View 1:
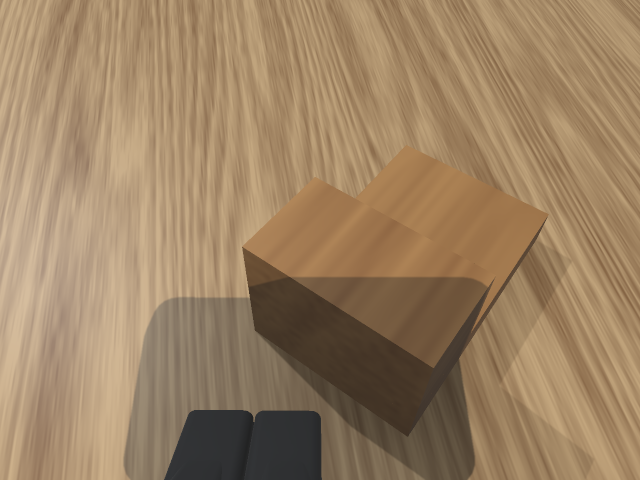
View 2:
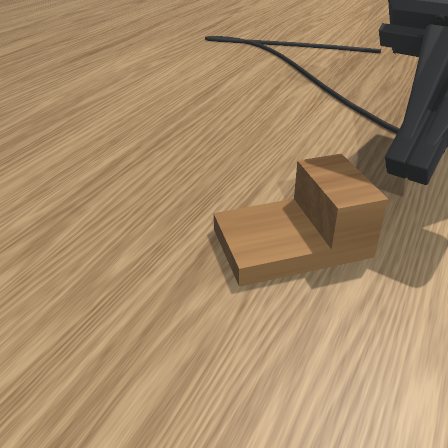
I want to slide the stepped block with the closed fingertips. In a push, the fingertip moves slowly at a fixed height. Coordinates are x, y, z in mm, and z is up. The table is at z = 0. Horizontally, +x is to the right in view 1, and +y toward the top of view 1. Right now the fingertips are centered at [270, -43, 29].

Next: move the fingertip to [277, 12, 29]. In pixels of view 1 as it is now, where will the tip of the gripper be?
[300, 215]

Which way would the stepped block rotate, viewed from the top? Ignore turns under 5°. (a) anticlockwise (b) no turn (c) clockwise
c

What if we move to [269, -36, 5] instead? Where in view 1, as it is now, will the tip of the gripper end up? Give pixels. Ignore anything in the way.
[260, 458]

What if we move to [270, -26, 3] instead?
[269, 416]
